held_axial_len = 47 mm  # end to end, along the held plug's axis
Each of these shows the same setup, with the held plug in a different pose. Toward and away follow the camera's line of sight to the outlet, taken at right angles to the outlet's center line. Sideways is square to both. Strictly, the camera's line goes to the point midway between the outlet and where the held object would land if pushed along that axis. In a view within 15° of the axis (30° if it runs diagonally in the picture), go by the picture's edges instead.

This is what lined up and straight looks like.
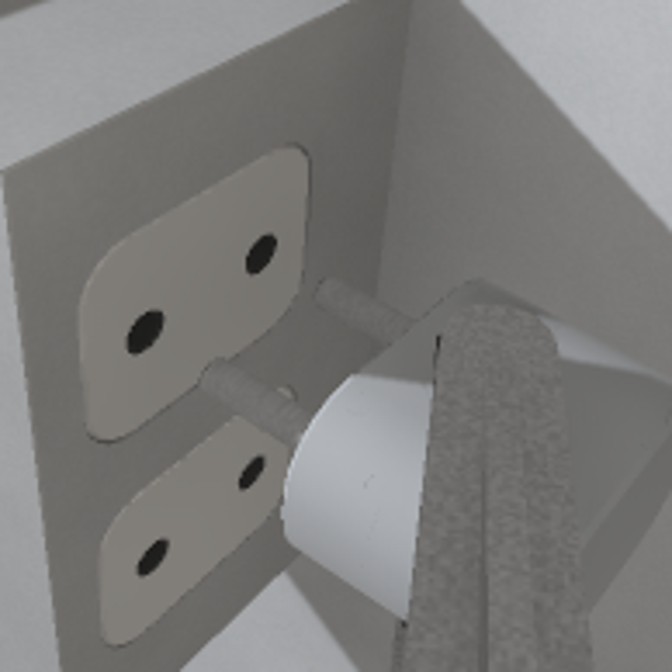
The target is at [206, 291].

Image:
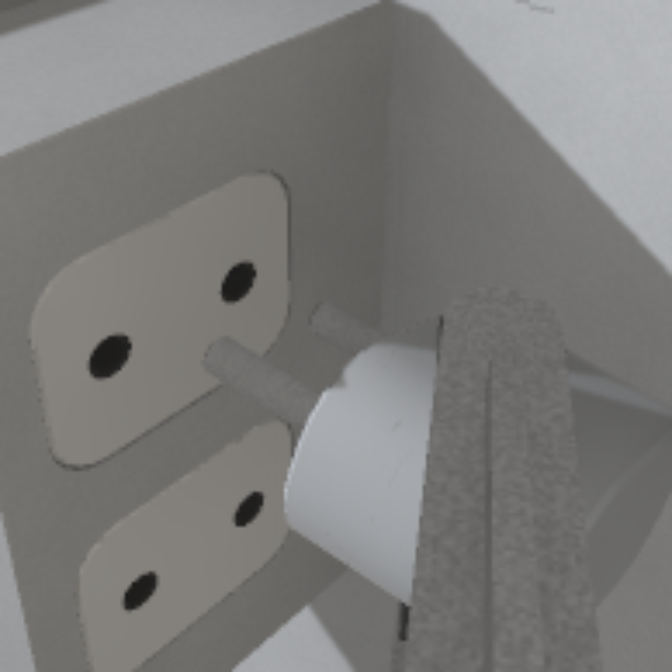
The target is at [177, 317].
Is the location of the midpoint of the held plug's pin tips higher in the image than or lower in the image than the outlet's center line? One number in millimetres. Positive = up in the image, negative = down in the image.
4.2

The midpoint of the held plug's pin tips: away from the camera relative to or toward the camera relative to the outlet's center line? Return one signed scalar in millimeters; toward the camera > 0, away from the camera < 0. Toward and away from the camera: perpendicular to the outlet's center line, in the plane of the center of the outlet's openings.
-1.4

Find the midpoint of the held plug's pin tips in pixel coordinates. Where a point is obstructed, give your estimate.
[269, 332]

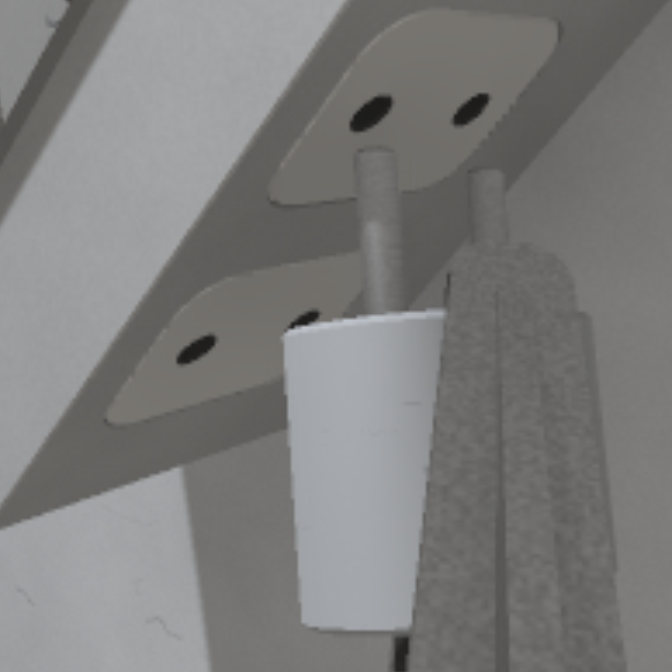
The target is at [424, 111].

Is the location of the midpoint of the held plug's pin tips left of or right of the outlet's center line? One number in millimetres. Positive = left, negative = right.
2.7

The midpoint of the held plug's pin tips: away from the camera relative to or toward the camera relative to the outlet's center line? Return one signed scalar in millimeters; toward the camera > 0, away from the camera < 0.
4.5

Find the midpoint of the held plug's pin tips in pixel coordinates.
[432, 160]

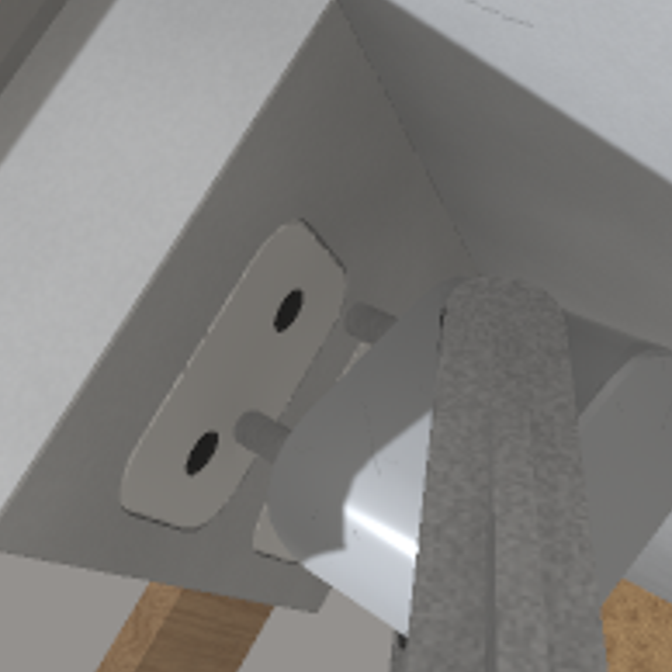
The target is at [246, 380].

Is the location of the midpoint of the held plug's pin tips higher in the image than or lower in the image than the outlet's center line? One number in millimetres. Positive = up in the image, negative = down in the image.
4.1

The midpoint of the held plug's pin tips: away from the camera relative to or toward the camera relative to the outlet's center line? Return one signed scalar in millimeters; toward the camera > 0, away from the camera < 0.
-7.4

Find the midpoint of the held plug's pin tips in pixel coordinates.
[302, 370]

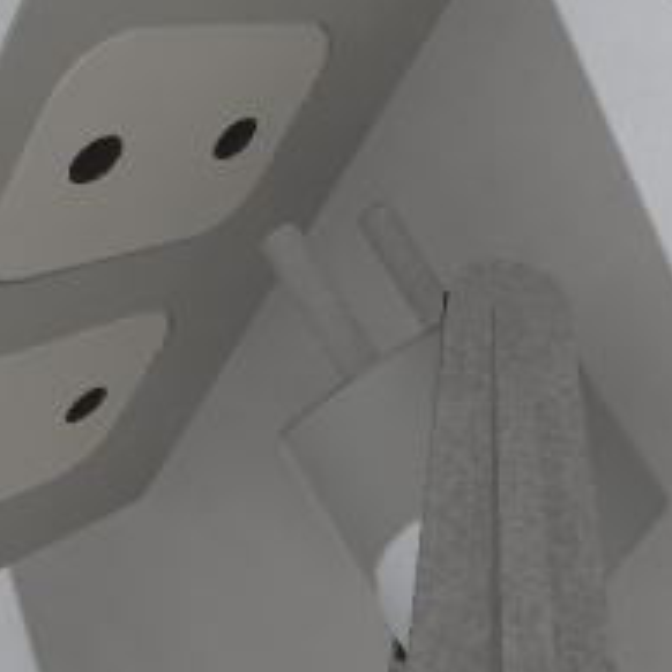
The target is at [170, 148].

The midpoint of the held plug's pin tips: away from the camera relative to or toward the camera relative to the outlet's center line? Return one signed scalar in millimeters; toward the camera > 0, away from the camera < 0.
-17.3

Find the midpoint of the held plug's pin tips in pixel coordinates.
[326, 219]

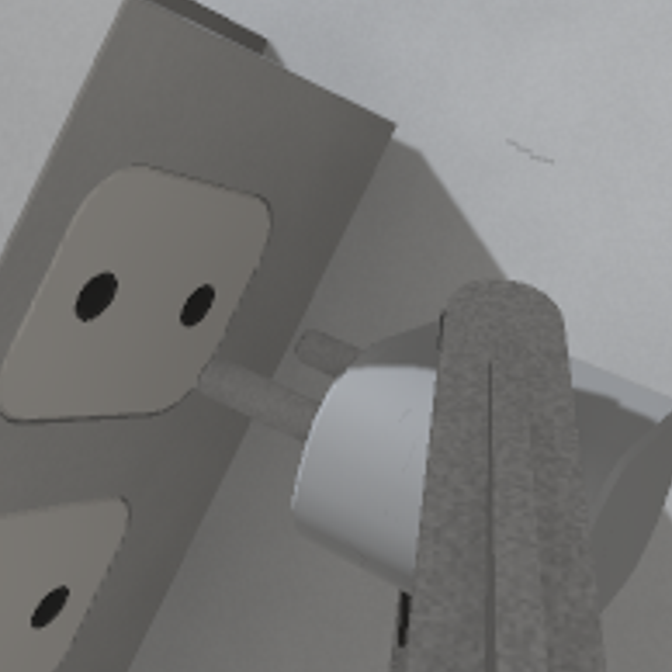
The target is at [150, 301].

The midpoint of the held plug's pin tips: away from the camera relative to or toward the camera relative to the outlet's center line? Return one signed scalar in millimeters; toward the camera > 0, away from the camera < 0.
-8.4

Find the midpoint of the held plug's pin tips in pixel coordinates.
[259, 358]
